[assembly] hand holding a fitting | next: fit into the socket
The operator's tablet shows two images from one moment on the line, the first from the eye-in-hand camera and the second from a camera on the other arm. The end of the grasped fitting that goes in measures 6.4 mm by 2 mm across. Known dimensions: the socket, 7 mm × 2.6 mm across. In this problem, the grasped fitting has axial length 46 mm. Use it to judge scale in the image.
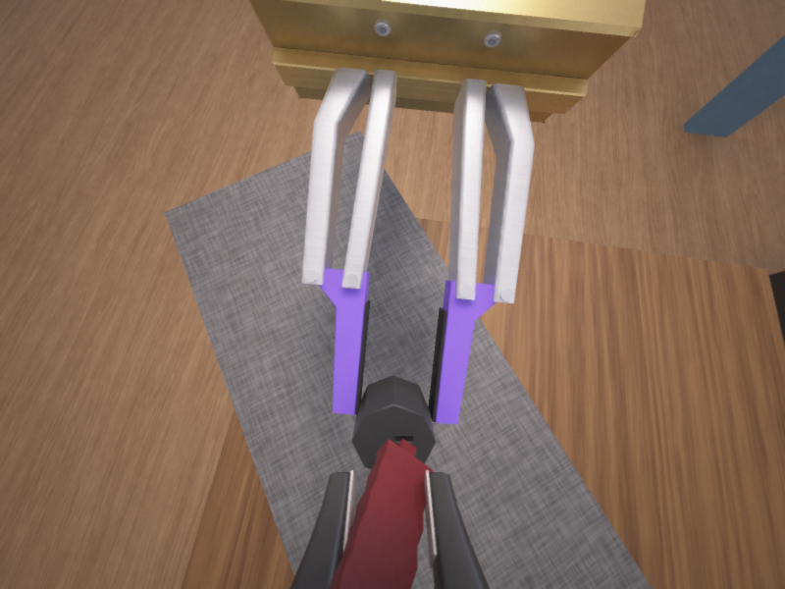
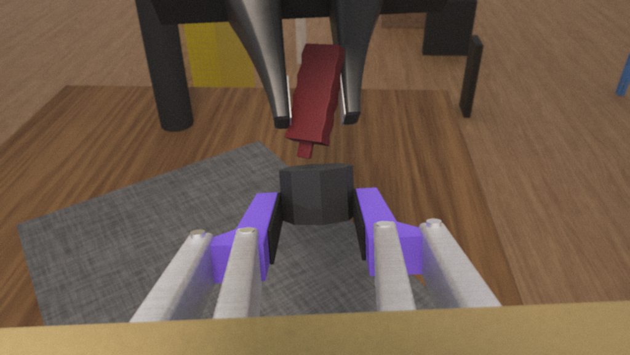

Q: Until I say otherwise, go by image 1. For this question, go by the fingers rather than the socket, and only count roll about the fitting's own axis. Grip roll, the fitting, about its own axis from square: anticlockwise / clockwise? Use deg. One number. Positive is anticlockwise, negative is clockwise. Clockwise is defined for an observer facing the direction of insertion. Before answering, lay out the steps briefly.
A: Across its tip, its midline runs from (400, 439) to (416, 450)
Square in the fingers, that would run from (399, 442) to (417, 446)
So it's rolled about 31° clockwise
=> -31
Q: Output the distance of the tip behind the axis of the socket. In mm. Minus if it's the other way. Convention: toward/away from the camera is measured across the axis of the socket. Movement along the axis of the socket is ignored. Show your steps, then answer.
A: Image 1: tip at (408, 444), socket at (404, 439)
Image 2: tip at (303, 157), socket at (307, 167)
Let g be the gap along the axis, d the offset away from image 1's camera, and s the offset to the right in image 1
s ≈ 1.4 mm
In image 1 it looks 1.8 mm out along the axis: 0.63 g + 0.78 d - 0.01 s = 1.8
In image 2 it looks 4.2 mm out along the axis: 1.0 g + 0.09 d - 0.01 s = 4.2
Solving: g = 4.3 mm, d = -1.2 mm
=> -1.2
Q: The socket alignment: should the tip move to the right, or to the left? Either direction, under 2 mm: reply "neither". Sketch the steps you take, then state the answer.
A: Tip at (408, 444), socket at (404, 439)
Gap along the axis ≈ 4.3 mm
Pushed straight in, it lands at (407, 436)
Its miss has a component of 3.8 px to the right
Scale that way ≈ 2.8 px/mm
Offset = 3.8 / 2.8 = 1.4 mm
=> neither
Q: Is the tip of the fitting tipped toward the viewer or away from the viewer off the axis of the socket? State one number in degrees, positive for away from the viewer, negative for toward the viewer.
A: -7
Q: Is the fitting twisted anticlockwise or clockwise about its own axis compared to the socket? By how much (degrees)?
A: clockwise, 32°
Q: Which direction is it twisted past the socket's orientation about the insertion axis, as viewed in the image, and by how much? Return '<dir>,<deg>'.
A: clockwise,32
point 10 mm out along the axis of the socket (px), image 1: (405, 460)
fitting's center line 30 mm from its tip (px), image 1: (382, 541)
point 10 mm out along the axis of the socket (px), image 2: (305, 143)
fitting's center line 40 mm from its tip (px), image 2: (323, 61)
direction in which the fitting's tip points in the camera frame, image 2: [-0.20, 0.98, -0.06]
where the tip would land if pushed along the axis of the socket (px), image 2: (304, 168)
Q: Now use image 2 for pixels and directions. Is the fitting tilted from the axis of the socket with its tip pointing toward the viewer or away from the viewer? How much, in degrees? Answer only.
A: toward, 9°
